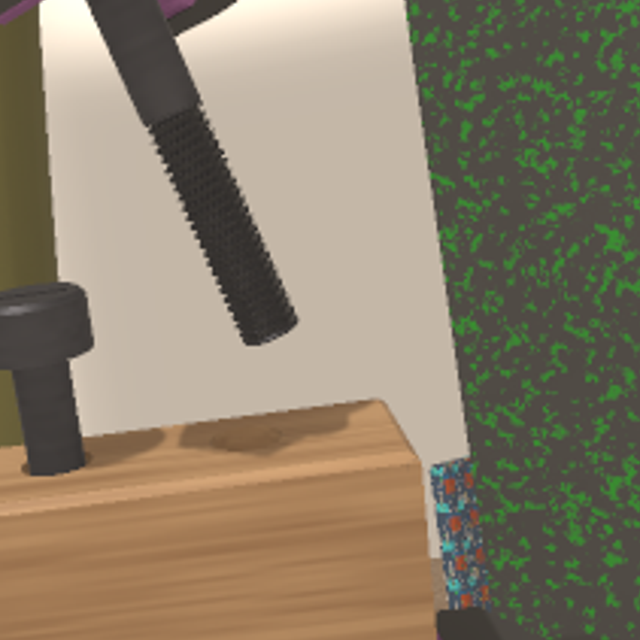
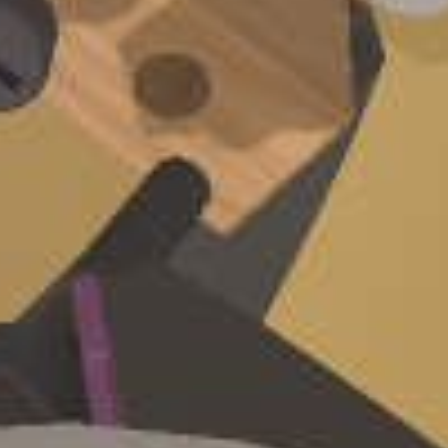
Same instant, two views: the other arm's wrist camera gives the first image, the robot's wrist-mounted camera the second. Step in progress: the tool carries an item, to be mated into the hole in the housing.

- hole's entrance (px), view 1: [246, 438]
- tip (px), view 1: [271, 332]
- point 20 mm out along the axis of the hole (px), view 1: [221, 242]
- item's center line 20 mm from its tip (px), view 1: [185, 141]
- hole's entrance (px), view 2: [171, 86]
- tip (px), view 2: [180, 185]
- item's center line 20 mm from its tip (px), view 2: [106, 281]
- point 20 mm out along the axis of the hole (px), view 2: [156, 206]
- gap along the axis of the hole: 11.0 mm
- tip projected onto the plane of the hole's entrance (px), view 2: [187, 121]
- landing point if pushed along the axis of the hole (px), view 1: [284, 440]
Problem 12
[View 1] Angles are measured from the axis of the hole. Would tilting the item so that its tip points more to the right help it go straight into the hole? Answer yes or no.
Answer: no
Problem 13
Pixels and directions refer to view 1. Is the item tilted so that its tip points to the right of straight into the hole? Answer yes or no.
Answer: yes
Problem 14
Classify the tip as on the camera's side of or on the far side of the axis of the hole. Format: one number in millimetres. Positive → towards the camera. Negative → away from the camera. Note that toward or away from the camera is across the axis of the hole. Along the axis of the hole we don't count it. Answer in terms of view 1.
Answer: 1.9
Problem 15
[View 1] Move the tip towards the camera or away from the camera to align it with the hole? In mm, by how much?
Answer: 1.9 mm away
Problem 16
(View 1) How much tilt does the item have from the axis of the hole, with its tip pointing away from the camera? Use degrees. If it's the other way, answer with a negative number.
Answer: 2
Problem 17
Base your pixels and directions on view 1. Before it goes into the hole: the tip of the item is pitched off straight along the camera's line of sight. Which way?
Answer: Away from the lens
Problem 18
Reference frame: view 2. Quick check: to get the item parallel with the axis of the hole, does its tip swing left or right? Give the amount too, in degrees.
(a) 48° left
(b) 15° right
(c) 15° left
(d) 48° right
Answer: c
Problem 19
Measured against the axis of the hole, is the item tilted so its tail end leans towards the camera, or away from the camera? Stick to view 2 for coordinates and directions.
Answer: towards
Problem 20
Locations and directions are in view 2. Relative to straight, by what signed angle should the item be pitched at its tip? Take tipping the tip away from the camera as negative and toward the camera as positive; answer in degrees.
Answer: +8°
